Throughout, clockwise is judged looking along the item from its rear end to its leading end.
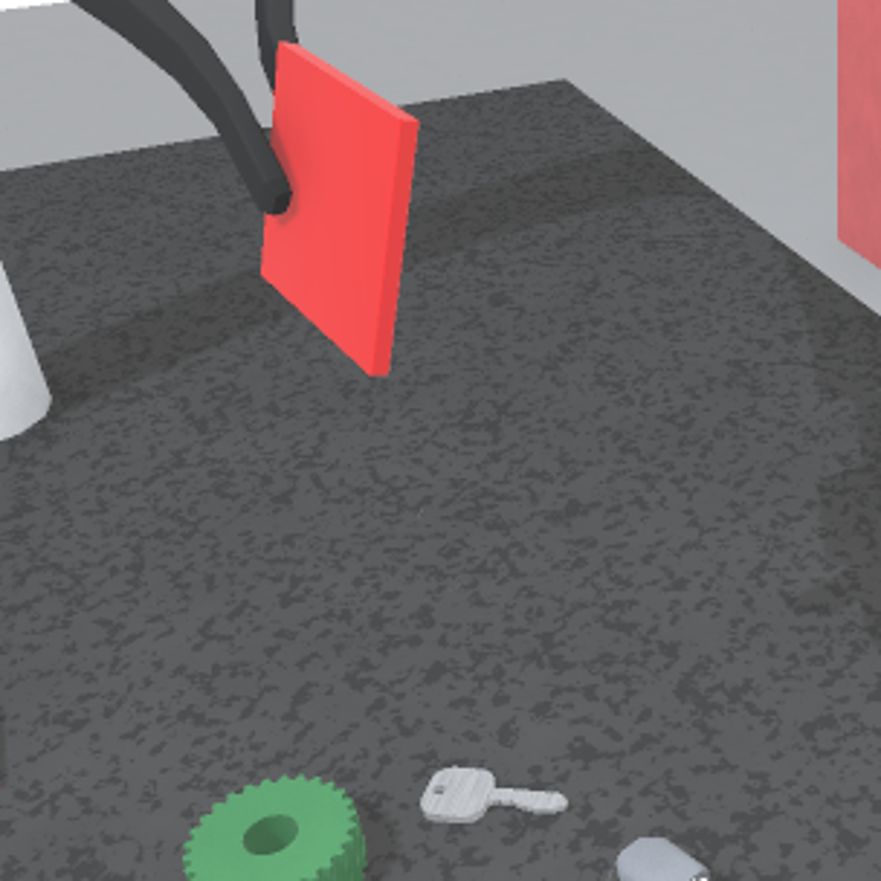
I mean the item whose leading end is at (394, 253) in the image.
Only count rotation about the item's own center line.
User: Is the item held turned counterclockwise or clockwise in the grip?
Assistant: Counterclockwise
